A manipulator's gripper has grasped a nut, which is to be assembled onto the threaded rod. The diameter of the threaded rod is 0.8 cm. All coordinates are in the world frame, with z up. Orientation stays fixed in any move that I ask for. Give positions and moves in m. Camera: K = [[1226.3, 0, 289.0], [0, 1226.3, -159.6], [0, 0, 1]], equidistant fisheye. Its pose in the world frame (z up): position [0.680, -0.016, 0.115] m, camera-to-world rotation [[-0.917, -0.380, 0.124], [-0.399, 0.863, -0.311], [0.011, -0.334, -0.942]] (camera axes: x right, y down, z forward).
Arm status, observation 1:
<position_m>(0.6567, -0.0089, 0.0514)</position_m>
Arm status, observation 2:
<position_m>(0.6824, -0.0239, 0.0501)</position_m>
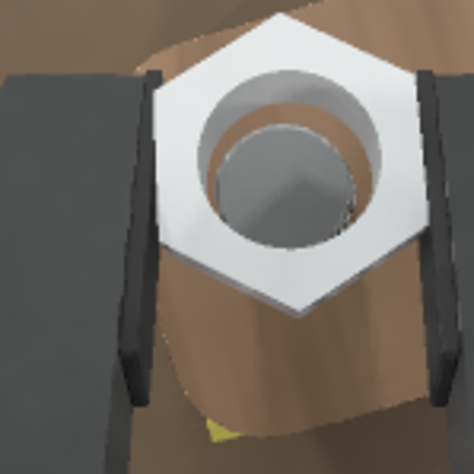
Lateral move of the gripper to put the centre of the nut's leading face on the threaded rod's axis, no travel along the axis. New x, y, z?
(0.6829, -0.0233, 0.0500)
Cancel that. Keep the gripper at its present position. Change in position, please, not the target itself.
(0.0000, 0.0000, 0.0000)
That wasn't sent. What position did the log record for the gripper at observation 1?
(0.6567, -0.0089, 0.0514)
